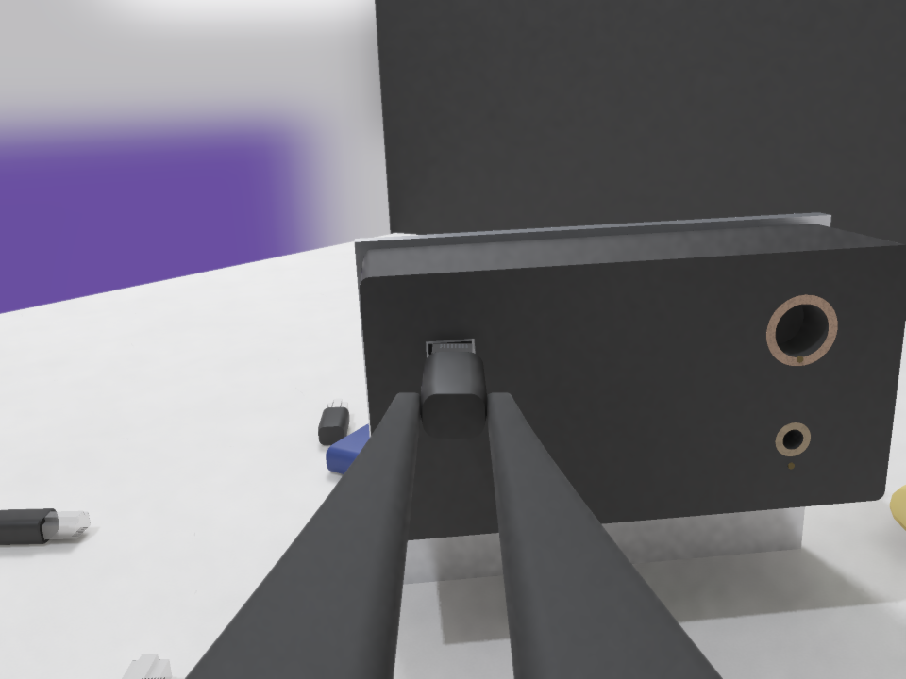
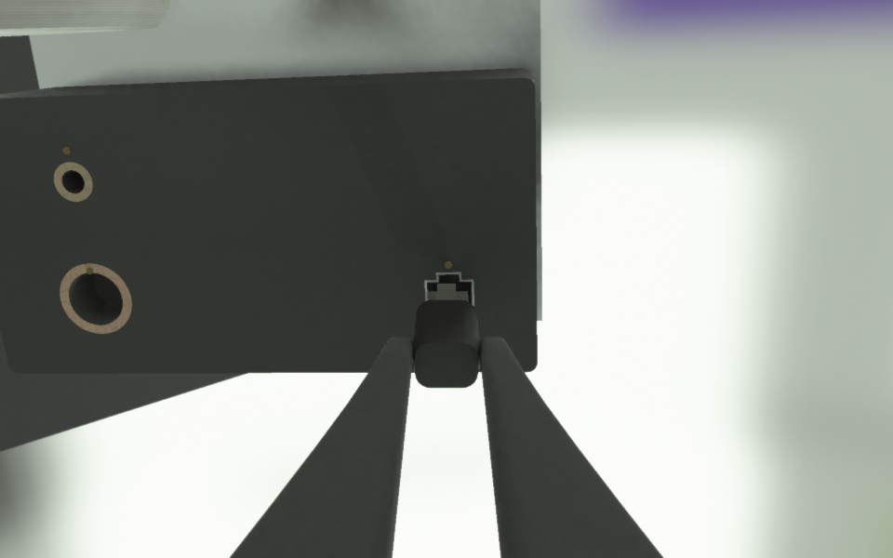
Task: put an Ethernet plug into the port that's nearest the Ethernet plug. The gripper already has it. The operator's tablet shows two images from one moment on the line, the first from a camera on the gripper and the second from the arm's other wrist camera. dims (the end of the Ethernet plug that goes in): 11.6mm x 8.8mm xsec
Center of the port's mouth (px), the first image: x=450, y=354
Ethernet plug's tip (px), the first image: x=453, y=354
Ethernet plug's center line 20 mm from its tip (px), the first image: x=453, y=379
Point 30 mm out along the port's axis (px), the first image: x=460, y=390
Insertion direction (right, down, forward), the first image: [-0.09, -0.27, 0.96]
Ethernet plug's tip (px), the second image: x=446, y=302
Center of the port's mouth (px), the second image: x=449, y=294
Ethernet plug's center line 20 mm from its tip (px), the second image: x=446, y=328
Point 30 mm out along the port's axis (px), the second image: x=439, y=335
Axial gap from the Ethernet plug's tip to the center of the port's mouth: 3.7 mm
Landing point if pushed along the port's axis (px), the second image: x=447, y=298
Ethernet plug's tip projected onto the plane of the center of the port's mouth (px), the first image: x=452, y=351

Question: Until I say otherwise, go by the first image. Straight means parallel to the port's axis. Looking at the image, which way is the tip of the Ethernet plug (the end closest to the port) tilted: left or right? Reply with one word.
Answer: right

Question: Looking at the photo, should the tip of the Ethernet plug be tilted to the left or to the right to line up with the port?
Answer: To the left.

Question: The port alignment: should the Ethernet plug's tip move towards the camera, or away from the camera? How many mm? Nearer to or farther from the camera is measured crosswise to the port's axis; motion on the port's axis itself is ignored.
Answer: 0.9 mm away

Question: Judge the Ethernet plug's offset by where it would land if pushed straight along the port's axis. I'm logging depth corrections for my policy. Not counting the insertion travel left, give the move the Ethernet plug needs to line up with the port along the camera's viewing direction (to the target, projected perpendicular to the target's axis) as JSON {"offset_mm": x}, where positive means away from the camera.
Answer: {"offset_mm": 0.9}

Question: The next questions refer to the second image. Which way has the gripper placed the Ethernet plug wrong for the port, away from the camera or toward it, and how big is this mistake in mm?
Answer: Away from the camera, 1.2 mm.

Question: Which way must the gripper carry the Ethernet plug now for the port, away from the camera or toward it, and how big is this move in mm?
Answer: Toward the camera, 1.2 mm.

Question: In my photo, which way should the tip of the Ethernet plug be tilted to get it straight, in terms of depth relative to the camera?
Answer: Toward the camera

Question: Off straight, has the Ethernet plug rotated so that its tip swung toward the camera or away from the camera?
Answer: Away from the camera
